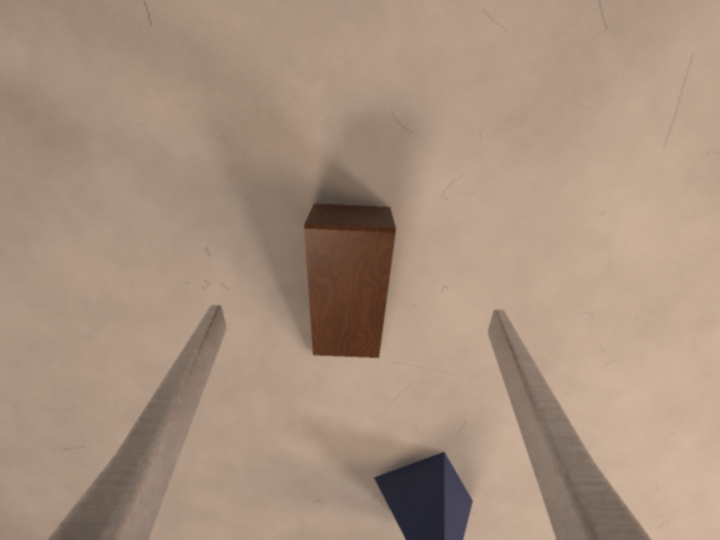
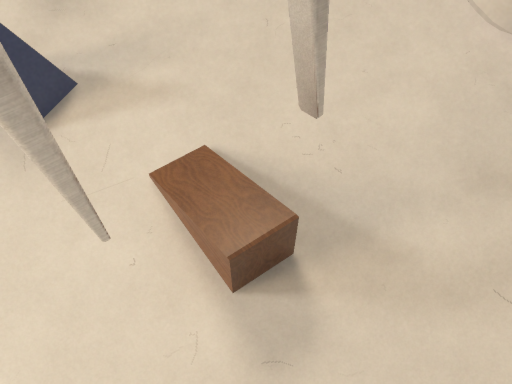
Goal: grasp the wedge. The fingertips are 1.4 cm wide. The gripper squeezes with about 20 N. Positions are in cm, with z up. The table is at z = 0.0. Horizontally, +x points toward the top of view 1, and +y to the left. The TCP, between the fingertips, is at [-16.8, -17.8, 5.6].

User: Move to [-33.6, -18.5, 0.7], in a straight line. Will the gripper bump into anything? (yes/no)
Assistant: yes

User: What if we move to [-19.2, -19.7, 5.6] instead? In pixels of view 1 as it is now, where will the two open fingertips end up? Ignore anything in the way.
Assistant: [279, 369] and [530, 373]

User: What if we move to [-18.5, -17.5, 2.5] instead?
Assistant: [243, 316] and [458, 319]

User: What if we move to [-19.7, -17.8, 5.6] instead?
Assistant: [233, 380] and [481, 383]

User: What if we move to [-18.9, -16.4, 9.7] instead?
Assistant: [143, 446] and [475, 450]
